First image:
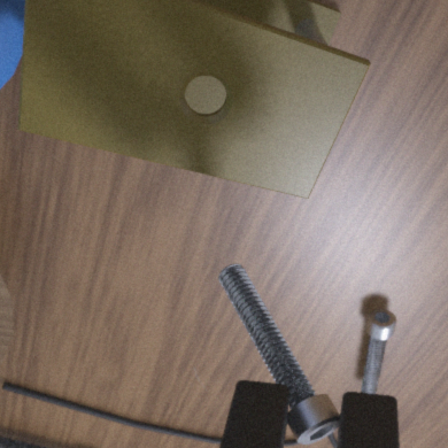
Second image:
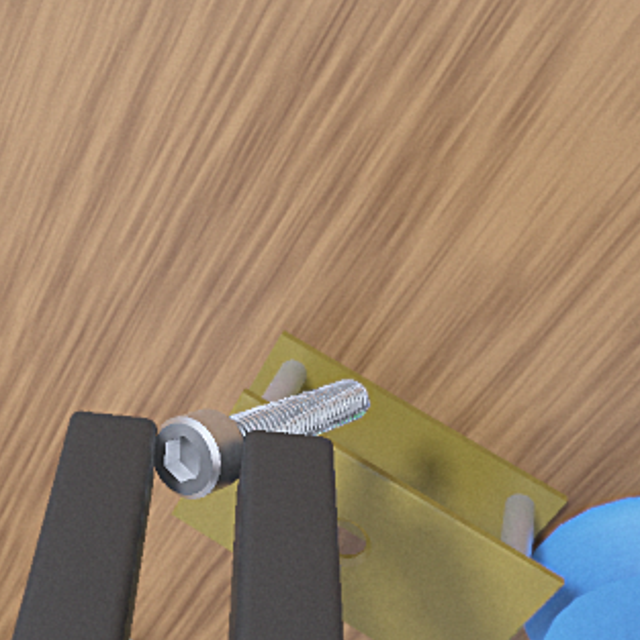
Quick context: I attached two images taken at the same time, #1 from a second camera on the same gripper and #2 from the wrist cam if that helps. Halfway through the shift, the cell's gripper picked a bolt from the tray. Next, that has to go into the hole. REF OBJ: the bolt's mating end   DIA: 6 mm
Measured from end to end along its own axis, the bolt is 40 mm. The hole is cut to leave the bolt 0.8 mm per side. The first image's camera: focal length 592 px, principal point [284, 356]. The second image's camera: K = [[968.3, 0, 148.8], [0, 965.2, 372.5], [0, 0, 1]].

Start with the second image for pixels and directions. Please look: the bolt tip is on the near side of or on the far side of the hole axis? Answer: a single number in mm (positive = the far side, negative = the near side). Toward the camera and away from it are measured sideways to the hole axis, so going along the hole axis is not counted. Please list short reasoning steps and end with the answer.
The second image: tip at [351, 399], hole at [341, 542]
The first image: tip at [230, 272], hole at [206, 99]
Let g be the gap along the axis, d the offset away from the second image's camera, and s the offset to the right in the second image
s ≈ -6.7 mm
In the second image it looks -19.3 mm out along the axis: 0.6 g + 0.8 d + 0.03 s = -19.3
In the first image it looks 33.7 mm out along the axis: 0.44 g - 0.87 d - 0.22 s = 33.7
Solving: g = 10.5 mm, d = -31.7 mm
Answer: -31.7

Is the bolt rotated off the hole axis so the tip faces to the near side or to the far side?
Far side

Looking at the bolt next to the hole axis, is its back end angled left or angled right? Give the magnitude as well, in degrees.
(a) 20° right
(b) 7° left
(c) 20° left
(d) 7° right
c
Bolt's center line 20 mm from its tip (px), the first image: [272, 347]
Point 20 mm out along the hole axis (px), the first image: [216, 159]
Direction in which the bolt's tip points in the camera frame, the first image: [-0.45, -0.80, 0.40]
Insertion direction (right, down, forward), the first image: [-0.17, -0.75, 0.64]
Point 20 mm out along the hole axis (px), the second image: [313, 619]
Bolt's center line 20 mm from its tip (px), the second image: [277, 425]
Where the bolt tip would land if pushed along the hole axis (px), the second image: [364, 368]
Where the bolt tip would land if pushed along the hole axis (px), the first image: [225, 241]
